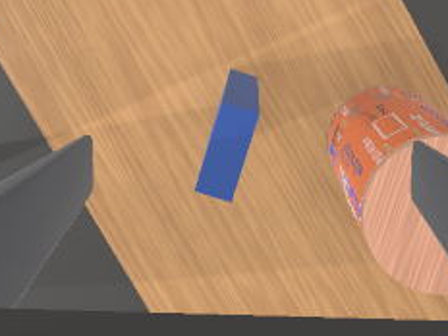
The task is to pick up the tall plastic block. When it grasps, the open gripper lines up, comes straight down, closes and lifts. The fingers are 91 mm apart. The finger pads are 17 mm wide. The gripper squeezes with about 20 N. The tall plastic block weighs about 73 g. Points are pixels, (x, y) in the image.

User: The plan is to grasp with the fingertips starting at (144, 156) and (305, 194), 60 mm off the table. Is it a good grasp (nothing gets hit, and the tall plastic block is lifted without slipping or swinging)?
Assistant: Yes.
